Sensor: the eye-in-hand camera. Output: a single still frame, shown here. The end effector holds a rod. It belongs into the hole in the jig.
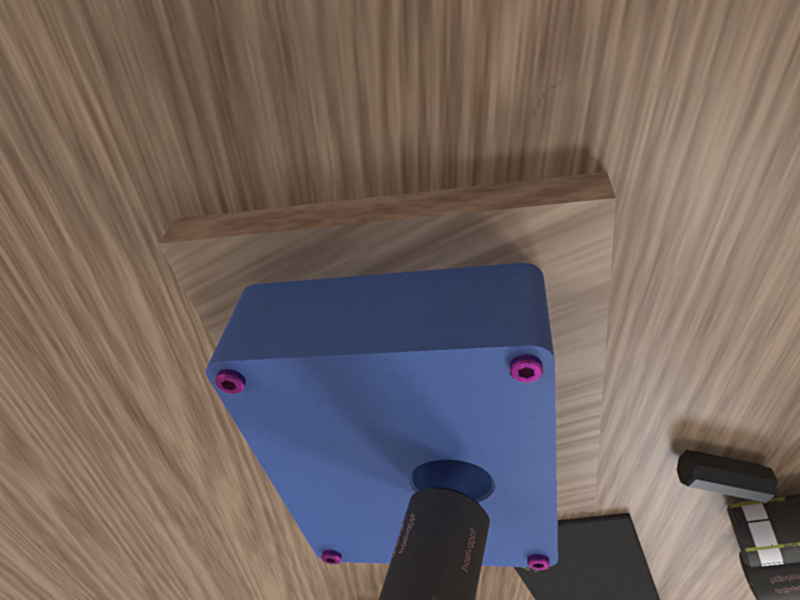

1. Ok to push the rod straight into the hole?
No. Tilt the rod's rear end 11° to the right, pivoting on its tip. Move the rod 0.8 mm toward the viewer. Then guide it straight in.
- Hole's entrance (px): [451, 483]
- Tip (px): [450, 507]
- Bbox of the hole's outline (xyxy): [411, 461, 492, 504]
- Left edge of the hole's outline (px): [411, 480]
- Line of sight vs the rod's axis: 61°
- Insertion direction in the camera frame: [0.11, -0.66, 0.74]
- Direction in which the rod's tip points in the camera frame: [0.29, -0.63, 0.72]
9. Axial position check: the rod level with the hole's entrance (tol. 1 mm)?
No
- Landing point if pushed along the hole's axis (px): [451, 485]
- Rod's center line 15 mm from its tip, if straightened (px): [447, 570]
